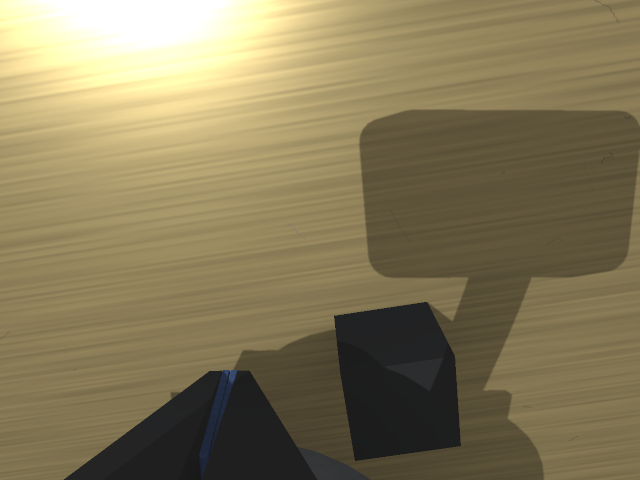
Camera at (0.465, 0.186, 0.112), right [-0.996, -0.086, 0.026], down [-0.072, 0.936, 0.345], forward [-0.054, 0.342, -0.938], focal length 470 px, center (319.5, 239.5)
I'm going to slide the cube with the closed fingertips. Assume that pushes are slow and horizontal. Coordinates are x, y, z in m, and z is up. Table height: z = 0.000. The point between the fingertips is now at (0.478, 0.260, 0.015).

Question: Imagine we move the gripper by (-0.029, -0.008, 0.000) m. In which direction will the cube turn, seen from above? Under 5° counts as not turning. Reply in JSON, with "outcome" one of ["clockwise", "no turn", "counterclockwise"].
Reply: {"outcome": "clockwise"}

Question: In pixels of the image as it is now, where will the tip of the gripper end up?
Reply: (352, 363)

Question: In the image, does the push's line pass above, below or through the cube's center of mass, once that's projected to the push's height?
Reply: Above it

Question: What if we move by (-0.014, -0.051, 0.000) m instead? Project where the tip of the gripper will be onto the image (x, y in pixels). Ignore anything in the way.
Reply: (303, 189)
